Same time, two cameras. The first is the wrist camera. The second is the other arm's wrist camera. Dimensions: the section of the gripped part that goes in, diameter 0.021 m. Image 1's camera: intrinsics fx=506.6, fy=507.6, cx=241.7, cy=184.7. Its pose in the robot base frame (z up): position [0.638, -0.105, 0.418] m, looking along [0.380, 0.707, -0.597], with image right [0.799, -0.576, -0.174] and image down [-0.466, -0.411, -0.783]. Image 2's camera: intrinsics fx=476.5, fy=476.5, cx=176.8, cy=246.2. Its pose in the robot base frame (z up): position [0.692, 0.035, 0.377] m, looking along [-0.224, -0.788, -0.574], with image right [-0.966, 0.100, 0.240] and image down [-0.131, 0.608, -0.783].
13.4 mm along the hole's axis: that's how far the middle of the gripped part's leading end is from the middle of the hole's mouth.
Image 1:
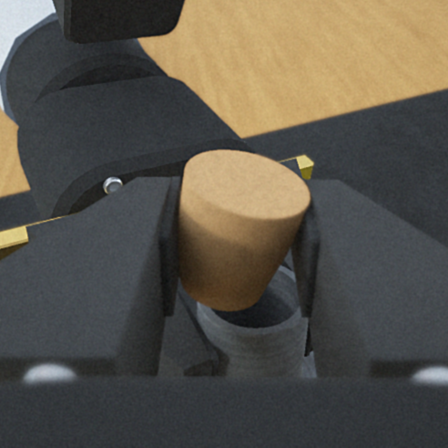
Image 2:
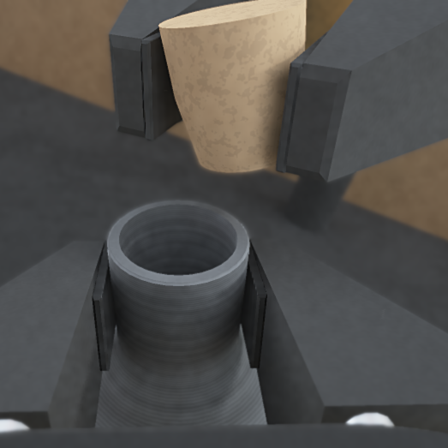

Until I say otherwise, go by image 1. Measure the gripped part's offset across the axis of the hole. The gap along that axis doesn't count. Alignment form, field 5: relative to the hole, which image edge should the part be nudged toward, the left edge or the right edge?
Right edge
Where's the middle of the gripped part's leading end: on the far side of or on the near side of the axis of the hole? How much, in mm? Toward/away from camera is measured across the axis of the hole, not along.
Near side, 12 mm
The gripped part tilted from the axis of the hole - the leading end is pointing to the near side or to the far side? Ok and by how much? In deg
Far side, 0.7°
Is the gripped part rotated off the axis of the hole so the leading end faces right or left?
Left
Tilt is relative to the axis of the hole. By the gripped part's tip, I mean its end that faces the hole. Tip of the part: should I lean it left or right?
Right.
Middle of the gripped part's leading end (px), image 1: (221,280)
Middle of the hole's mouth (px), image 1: (253,293)
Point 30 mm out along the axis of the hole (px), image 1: (258,178)
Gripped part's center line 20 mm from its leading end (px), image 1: (244,194)
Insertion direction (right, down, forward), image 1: [-0.02, 0.87, 0.49]
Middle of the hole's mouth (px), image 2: (178,236)
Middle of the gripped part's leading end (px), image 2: (244,153)
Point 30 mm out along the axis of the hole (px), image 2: (178,69)
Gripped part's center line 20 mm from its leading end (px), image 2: (232,31)
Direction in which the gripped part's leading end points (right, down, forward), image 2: [0.17, 0.84, 0.51]
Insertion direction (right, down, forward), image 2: [0.00, 0.79, 0.61]
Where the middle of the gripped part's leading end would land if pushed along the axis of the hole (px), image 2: (238,216)
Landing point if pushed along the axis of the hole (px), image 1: (221,330)
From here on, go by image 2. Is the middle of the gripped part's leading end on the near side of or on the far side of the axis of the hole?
Far side
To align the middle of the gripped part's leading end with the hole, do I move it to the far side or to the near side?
Near side
